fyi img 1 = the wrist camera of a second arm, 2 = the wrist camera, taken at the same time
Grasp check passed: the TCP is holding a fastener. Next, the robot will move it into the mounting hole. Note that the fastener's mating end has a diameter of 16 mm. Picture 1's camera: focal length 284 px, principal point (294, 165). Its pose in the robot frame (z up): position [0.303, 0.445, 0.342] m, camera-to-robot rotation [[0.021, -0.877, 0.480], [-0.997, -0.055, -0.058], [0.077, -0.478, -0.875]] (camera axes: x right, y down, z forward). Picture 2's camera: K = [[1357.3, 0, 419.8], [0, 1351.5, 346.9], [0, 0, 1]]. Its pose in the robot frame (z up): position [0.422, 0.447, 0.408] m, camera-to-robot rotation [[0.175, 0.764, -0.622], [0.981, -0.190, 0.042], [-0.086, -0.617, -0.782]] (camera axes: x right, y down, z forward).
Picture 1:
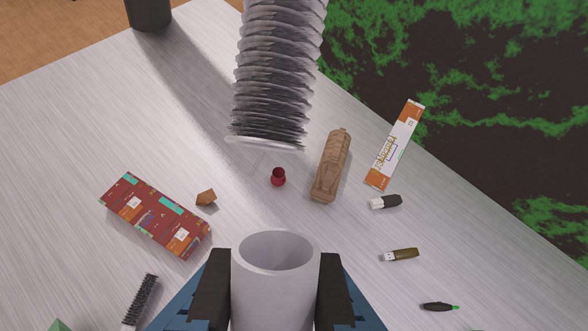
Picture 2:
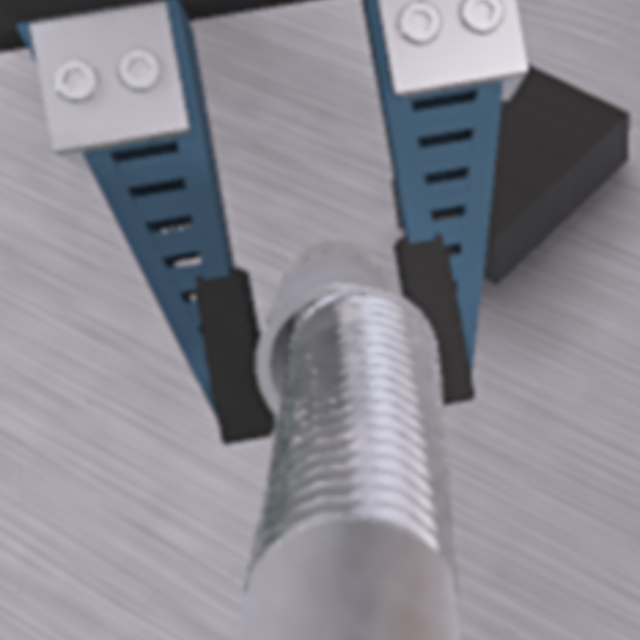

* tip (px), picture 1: (264, 148)
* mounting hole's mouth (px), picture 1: (276, 247)
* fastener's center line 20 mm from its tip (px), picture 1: (280, 44)
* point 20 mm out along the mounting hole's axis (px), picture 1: (281, 162)
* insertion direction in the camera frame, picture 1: [-0.07, 0.97, 0.25]
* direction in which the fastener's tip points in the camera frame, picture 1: [-0.15, 0.99, 0.01]
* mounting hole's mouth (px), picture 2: (337, 363)
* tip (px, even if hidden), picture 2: (363, 352)
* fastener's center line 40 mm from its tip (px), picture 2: (354, 545)
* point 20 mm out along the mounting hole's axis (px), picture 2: (339, 390)
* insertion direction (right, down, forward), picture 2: [-0.07, -0.14, 0.99]
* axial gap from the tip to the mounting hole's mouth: 23 mm
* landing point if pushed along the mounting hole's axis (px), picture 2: (358, 326)
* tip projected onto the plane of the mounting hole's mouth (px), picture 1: (260, 257)
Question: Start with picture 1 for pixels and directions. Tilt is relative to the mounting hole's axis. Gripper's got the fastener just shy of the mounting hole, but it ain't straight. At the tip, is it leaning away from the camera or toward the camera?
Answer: Toward
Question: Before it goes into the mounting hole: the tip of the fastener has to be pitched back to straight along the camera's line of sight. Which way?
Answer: Away from the lens
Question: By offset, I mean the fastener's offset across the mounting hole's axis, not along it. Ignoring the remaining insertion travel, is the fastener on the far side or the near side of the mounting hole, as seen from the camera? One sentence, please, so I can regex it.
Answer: It is on the near side.
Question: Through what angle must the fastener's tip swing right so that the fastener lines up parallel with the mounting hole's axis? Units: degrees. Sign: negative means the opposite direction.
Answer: 5
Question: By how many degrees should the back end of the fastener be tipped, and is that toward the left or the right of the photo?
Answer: 5°, toward the left.
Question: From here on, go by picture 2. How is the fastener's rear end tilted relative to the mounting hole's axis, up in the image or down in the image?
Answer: down
